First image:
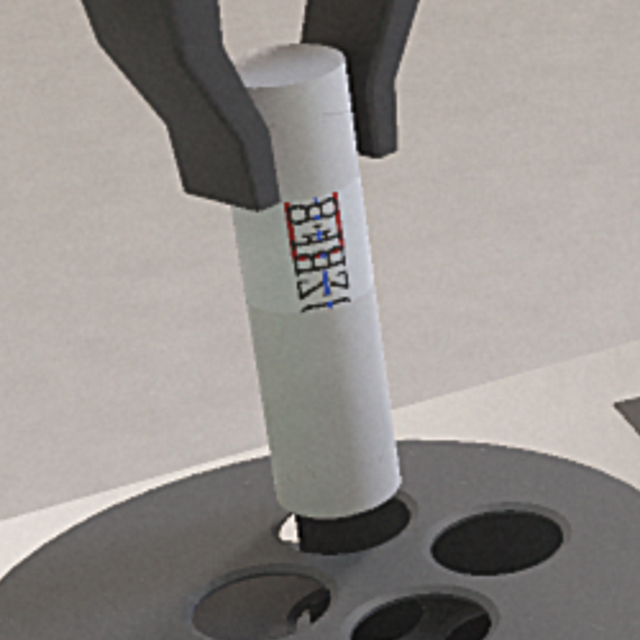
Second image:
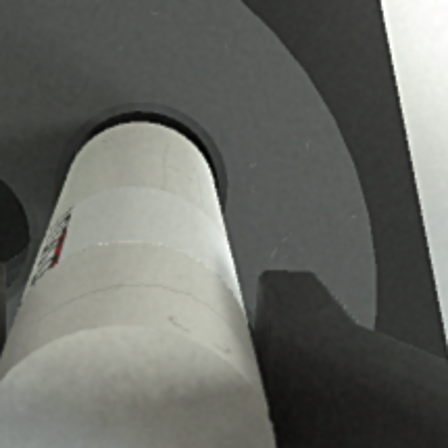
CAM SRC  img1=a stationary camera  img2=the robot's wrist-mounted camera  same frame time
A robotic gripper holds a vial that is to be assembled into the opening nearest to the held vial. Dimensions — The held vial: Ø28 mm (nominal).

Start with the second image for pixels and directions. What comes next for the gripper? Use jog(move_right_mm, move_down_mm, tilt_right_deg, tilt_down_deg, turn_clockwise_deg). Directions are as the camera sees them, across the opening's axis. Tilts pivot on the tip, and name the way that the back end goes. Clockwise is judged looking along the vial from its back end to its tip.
jog(0.2, 0.4, 0, 0, 0)

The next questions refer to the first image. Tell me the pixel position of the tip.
(339, 491)

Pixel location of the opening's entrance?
(344, 518)

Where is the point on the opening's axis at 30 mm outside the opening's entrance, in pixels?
(328, 401)

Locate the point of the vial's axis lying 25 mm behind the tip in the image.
(324, 393)

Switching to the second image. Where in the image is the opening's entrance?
(141, 188)

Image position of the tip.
(140, 195)

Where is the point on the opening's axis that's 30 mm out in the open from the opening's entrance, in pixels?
(140, 230)

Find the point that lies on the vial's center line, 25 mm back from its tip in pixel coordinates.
(138, 232)

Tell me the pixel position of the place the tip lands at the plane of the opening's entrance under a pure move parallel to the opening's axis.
(140, 186)

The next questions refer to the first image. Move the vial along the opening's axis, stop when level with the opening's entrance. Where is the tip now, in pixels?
(343, 518)
